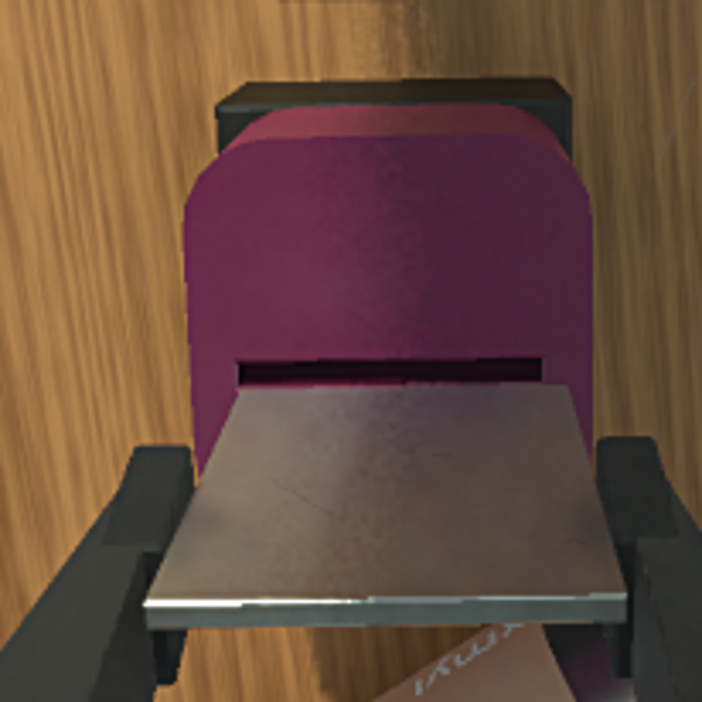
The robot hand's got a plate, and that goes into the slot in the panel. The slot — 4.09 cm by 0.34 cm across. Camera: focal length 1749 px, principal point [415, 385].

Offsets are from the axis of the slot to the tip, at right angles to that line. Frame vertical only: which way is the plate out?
Toward the top
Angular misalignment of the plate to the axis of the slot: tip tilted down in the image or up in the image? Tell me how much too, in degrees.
0 degrees
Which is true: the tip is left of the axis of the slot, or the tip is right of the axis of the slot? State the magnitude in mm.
2.3 mm right
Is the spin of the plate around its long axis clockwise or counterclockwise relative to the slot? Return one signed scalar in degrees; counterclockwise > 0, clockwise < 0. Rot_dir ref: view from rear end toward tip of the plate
0
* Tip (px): [403, 396]
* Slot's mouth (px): [389, 373]
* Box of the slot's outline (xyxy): [237, 358, 542, 388]
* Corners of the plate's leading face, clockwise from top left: [240, 390], [567, 384], [567, 403], [241, 409]
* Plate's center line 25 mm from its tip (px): [398, 454]
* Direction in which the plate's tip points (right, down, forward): [0.01, -0.24, 0.97]
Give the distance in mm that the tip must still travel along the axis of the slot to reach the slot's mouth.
Unclear from nearly end-on: about 12 to 36 mm. A look from the side would help.
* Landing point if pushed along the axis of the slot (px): [406, 357]
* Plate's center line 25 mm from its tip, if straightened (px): [399, 454]
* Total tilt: 0 degrees
